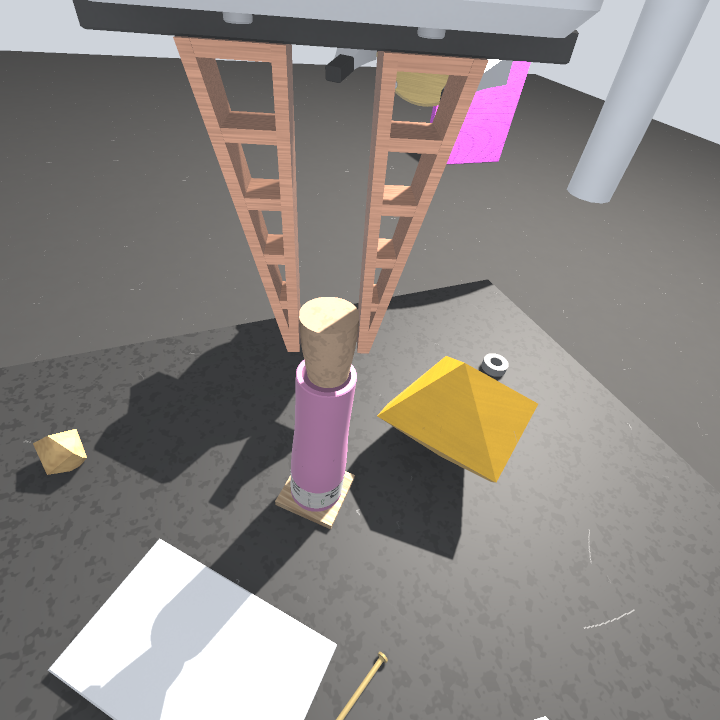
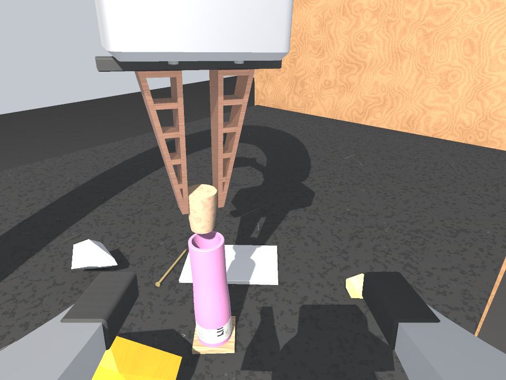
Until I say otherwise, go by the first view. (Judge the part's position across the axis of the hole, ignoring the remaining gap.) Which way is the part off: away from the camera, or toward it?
toward

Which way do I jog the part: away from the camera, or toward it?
away

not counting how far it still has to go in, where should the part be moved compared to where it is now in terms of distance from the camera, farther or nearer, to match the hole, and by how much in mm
farther, 6 mm

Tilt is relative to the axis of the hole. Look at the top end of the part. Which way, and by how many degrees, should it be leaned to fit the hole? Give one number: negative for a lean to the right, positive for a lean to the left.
-3°

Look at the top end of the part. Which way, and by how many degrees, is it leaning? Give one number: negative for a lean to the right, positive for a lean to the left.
+3°
